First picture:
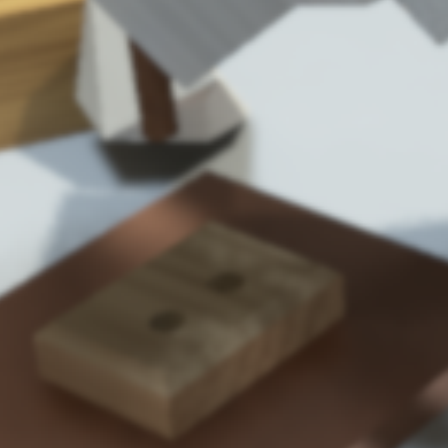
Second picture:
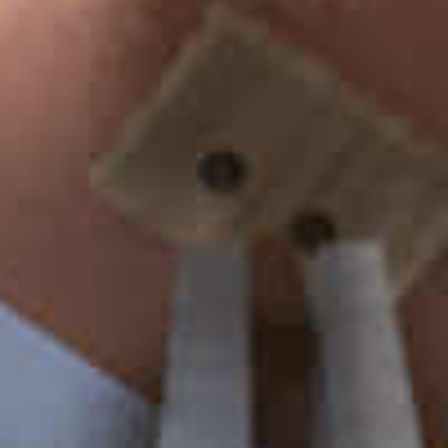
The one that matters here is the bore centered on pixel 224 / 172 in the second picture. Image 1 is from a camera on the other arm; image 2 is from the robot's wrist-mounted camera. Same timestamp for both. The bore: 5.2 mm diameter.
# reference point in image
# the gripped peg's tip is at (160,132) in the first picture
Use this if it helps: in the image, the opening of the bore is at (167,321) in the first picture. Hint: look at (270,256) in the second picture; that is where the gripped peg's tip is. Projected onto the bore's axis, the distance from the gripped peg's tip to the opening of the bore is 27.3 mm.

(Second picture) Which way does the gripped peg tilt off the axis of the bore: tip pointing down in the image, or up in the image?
Down

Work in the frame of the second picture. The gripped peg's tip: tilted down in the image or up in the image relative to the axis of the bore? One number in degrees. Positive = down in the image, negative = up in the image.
2.3

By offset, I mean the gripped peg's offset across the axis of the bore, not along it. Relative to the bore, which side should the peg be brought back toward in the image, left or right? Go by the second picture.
Left

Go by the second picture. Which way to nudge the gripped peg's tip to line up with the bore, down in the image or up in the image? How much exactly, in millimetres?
Up, 1 mm

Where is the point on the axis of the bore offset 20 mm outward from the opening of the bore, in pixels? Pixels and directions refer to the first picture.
(153,195)

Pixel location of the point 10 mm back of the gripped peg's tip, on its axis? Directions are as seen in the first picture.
(150,65)

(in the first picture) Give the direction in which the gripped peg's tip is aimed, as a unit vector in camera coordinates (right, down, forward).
[0.09, 0.88, 0.47]

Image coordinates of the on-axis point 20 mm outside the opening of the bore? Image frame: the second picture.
(223,222)

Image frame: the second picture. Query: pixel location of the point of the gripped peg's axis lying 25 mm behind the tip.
(283,343)

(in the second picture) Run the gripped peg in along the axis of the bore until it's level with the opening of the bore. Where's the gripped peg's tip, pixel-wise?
(262,182)

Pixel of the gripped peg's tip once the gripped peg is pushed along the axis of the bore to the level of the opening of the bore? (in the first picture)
(180,304)

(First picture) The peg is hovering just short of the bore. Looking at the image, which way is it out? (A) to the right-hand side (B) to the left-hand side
A
